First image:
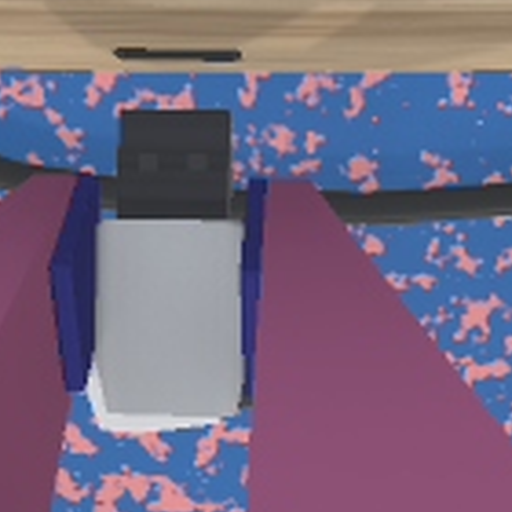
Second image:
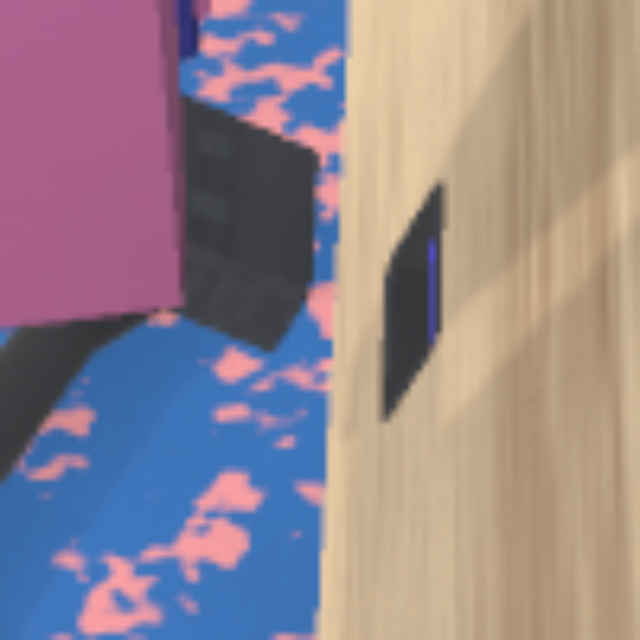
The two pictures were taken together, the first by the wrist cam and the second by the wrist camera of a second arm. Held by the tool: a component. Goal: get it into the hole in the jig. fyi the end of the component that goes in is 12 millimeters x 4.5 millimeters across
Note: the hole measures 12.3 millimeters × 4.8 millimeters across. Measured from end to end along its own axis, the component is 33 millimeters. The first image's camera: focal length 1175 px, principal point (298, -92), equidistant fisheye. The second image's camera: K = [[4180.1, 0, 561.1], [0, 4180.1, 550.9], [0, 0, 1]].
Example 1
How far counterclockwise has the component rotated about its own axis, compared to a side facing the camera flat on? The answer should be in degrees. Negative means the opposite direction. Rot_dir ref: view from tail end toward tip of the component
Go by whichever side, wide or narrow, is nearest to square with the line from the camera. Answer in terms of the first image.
6
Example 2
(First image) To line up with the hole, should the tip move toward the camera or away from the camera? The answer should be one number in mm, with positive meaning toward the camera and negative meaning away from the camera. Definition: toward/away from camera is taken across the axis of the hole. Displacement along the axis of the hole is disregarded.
0.0
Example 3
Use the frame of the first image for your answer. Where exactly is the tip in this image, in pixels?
(176, 112)
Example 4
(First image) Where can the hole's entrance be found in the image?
(177, 54)
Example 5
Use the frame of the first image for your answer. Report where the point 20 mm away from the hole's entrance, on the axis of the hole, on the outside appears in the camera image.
(173, 236)
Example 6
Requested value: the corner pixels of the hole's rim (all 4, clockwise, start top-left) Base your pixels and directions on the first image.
(118, 49), (232, 50), (234, 59), (125, 58)
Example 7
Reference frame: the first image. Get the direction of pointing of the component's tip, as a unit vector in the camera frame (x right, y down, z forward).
[0.00, -0.95, 0.32]
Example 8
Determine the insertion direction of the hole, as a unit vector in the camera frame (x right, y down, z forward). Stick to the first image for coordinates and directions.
[0.00, -0.95, 0.32]
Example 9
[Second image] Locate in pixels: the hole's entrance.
(412, 300)
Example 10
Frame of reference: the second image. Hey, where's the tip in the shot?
(297, 252)
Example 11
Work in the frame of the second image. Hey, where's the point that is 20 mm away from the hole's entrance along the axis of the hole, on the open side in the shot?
(46, 146)
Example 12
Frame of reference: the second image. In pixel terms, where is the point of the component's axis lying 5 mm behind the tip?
(206, 213)
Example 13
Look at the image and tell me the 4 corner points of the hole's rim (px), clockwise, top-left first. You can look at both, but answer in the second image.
(435, 194), (432, 341), (388, 409), (393, 261)
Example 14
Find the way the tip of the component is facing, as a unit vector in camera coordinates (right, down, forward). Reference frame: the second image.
[0.88, 0.35, 0.31]
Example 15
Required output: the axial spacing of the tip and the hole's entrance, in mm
6.4
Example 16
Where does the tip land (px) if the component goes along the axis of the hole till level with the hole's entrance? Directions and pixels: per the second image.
(412, 300)
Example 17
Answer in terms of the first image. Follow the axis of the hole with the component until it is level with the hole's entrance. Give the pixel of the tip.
(177, 54)
